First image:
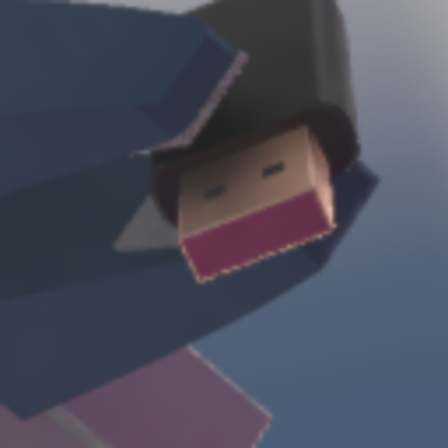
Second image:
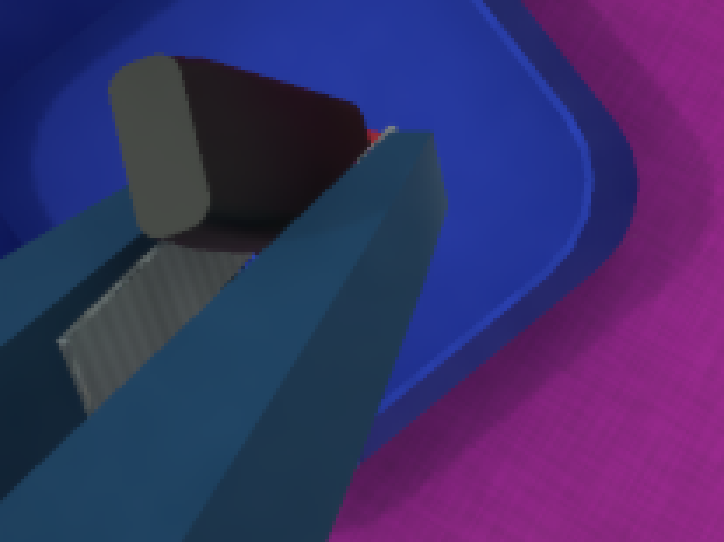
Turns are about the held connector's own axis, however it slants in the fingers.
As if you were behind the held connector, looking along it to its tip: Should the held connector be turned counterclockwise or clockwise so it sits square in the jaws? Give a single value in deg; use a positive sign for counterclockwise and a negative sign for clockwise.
-23
